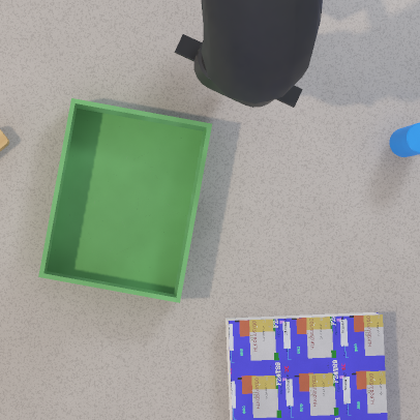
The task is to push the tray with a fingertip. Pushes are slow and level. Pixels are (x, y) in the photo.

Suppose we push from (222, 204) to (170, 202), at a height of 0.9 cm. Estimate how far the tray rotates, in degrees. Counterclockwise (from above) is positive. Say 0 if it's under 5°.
0
